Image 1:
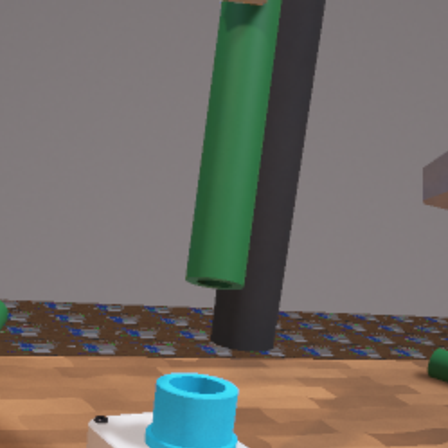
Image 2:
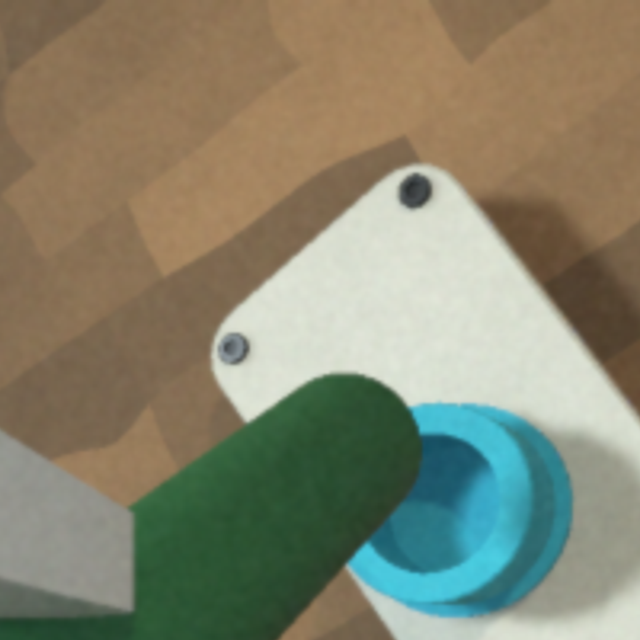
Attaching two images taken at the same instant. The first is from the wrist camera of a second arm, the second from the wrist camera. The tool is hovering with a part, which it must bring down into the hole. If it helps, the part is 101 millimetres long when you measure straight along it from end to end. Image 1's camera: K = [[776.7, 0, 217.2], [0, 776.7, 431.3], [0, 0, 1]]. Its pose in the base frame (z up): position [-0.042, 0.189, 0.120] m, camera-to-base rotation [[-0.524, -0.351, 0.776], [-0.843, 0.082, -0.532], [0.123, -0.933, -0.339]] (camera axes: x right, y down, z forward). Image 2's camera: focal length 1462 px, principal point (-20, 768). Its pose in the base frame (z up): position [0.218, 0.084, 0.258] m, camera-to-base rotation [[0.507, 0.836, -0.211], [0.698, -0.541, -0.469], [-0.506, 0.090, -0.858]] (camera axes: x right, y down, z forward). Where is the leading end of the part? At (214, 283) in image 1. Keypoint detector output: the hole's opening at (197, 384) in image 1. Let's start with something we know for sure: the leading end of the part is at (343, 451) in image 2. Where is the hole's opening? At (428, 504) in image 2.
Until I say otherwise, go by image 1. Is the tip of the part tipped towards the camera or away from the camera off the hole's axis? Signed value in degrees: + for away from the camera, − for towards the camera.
-19
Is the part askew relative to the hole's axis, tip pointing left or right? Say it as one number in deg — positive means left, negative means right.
1
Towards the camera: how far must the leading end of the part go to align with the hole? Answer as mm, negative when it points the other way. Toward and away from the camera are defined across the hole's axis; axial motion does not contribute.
-4.2
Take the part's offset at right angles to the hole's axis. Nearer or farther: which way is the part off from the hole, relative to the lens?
Nearer
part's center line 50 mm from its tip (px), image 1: (234, 129)
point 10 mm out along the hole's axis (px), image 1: (201, 356)
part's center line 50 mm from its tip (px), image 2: (197, 580)
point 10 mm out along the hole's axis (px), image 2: (410, 499)
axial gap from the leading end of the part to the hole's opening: 35.8 mm
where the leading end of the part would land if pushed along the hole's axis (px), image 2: (416, 475)
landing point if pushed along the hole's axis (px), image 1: (201, 388)
